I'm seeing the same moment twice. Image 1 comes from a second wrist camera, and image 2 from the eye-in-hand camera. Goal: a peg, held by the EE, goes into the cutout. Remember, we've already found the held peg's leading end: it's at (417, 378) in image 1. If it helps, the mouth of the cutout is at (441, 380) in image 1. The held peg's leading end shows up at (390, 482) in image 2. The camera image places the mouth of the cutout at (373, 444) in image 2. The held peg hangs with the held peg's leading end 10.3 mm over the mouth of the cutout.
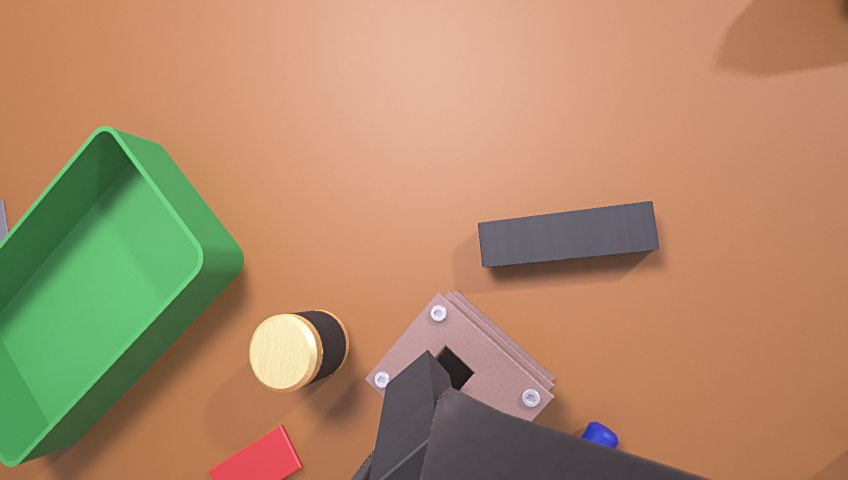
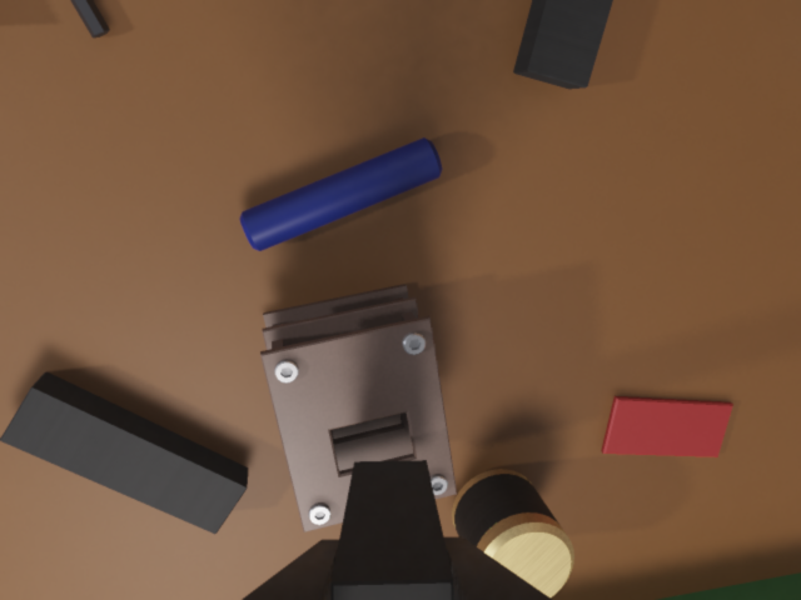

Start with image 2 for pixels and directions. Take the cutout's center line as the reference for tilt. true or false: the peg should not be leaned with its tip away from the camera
true
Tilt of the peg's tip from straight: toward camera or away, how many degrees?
Away, 17°
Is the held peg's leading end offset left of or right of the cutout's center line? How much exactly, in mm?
right, 1.5 mm
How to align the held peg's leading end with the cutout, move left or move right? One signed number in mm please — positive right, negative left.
-1.5
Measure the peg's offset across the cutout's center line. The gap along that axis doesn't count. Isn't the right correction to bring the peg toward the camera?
Yes
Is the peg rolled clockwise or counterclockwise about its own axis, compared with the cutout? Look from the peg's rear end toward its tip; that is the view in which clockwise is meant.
clockwise
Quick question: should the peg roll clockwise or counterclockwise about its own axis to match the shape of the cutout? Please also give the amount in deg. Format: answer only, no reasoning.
counterclockwise, 10 deg
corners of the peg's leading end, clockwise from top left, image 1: (388, 383), (427, 350), (447, 374), (408, 407)
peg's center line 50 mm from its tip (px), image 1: (419, 444)
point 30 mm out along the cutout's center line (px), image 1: (418, 401)
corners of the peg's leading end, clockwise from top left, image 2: (355, 462), (424, 461), (425, 502), (356, 504)
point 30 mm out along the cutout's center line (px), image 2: (392, 509)
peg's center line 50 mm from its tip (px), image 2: (392, 568)
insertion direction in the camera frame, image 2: [-0.18, -0.28, 0.94]
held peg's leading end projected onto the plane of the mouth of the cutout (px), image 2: (384, 462)
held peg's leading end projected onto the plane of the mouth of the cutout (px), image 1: (425, 373)
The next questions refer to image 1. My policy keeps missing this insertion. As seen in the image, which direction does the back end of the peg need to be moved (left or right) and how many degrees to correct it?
Left, 17 degrees
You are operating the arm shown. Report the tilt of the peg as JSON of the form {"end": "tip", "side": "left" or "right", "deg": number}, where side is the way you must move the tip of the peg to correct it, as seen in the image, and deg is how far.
{"end": "tip", "side": "right", "deg": 17}
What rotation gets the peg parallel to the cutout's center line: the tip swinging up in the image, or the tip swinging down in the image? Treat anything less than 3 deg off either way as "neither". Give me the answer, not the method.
down
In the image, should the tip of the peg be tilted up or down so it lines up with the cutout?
down
